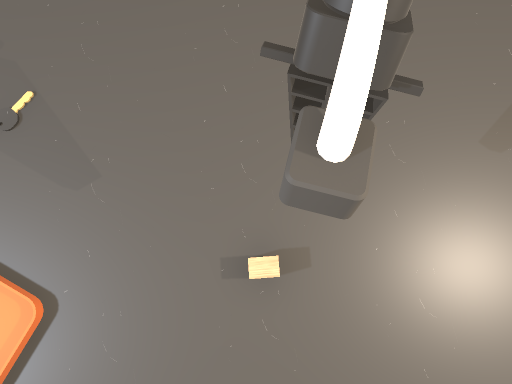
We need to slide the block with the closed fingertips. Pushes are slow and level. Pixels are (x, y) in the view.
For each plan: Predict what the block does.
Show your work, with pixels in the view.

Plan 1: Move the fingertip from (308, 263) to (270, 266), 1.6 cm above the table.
Center of mass: (263, 267)
The line of the push goes through the center of mass.
That leaves almost no lever to turn it.
Answer: It slides along with almost no turn.
